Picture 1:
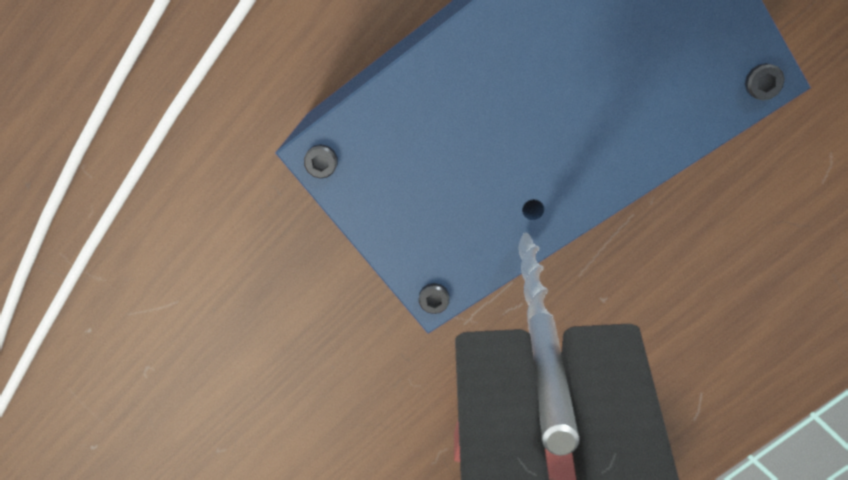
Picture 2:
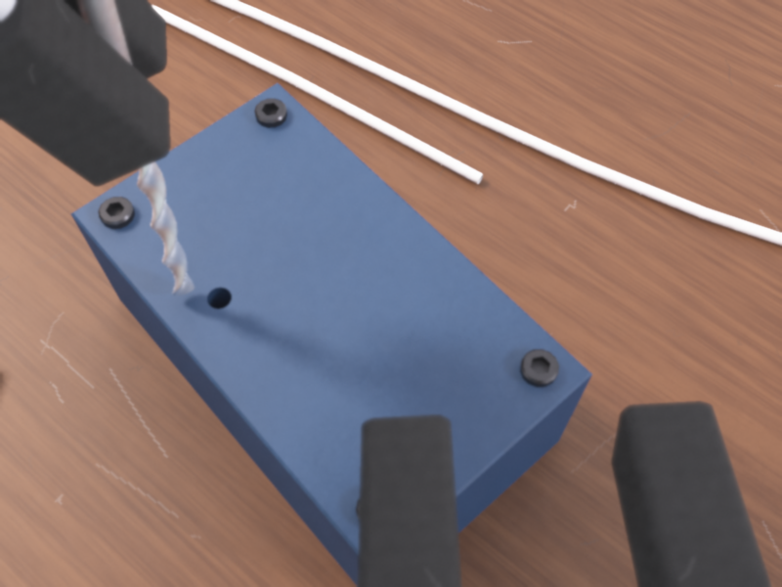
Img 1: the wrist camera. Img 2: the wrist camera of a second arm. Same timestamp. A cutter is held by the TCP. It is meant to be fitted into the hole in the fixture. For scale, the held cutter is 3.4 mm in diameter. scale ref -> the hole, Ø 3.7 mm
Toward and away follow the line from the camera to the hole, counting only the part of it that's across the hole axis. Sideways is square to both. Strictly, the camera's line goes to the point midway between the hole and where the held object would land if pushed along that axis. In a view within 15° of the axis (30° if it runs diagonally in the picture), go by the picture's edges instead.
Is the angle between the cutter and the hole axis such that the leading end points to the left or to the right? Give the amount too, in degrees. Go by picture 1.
Right, 1.8 degrees

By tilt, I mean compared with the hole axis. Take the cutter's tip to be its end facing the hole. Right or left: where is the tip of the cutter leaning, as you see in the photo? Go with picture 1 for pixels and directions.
right

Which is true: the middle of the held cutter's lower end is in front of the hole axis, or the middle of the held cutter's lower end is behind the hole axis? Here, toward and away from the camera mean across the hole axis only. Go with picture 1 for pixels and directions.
Behind

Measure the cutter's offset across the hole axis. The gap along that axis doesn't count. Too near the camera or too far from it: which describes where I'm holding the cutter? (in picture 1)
Too far from it.

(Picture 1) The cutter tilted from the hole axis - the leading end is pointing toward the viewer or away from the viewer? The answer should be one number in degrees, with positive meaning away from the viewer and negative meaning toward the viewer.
3.4

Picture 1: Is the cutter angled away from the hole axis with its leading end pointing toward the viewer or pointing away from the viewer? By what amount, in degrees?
Away, 3.4 degrees

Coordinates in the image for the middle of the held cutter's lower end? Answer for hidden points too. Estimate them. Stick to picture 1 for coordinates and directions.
(527, 241)

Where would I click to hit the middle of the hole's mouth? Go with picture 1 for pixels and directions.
(533, 209)

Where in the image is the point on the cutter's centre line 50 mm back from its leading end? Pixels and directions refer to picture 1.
(555, 409)

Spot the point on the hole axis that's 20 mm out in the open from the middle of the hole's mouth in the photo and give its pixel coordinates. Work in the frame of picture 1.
(548, 258)

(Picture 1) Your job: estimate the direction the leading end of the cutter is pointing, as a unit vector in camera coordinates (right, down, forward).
[0.08, -0.33, 0.94]

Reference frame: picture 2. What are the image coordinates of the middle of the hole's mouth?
(219, 298)

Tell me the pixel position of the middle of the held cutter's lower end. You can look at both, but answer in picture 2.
(183, 290)

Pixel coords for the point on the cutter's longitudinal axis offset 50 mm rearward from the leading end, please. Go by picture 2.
(102, 24)

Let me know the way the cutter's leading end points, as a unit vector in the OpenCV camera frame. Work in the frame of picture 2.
[-0.04, 0.53, 0.85]

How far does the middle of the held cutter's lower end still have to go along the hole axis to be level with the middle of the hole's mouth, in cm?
0.17 cm

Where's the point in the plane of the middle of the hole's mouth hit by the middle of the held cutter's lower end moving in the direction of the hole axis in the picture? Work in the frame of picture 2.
(185, 295)

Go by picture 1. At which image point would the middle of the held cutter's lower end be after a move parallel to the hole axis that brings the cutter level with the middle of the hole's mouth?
(526, 237)

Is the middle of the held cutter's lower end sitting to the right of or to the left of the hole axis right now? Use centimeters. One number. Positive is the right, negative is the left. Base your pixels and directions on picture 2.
-0.45

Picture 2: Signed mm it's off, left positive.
4.5 mm
